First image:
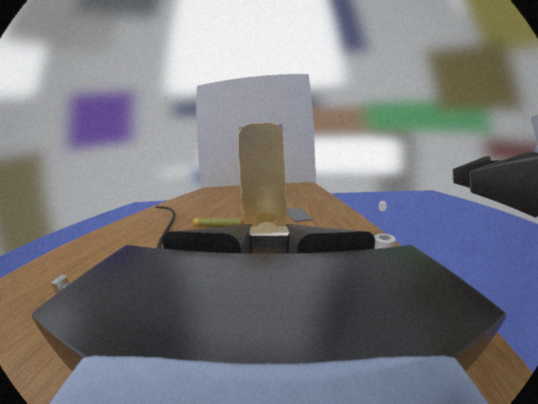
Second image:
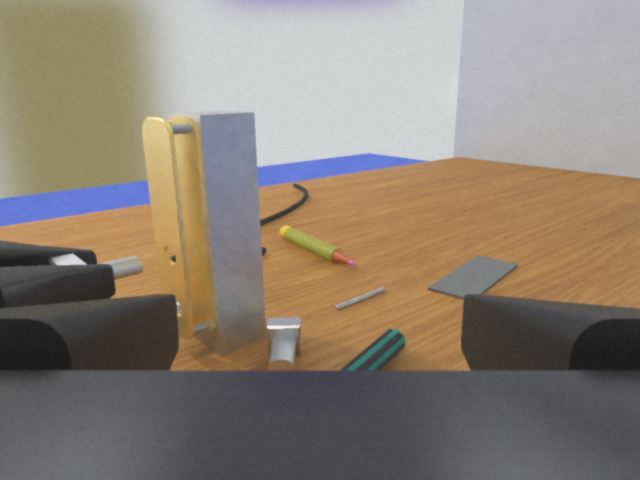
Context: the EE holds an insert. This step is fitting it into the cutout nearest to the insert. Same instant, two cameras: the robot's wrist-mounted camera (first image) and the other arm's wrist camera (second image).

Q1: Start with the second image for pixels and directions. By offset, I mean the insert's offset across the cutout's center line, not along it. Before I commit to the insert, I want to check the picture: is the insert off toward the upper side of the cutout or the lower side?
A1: It's off toward the lower side in the picture.
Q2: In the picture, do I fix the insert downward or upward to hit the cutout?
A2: Fix it upward in the picture.
